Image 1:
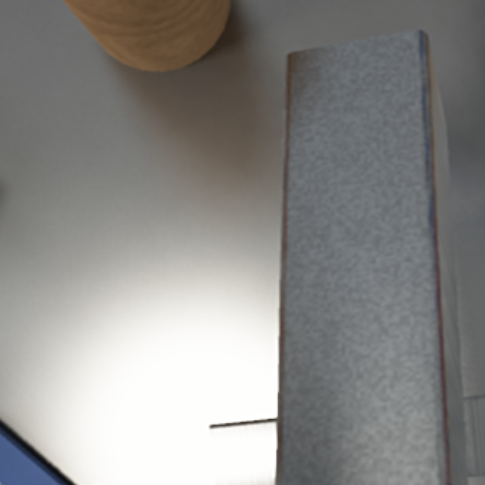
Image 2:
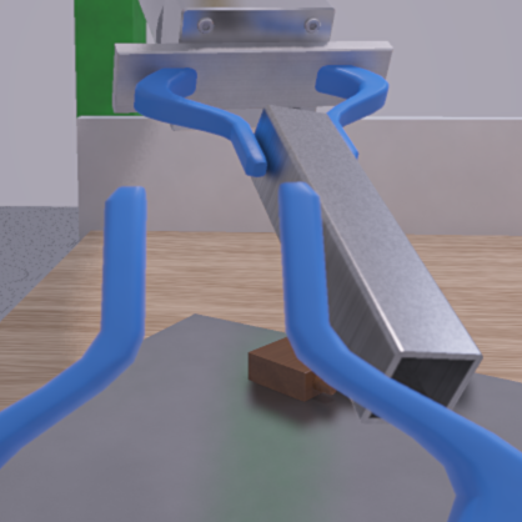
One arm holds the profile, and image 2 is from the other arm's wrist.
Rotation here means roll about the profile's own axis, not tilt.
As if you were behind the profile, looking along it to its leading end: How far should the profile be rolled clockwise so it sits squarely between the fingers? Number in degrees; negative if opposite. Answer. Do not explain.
+11
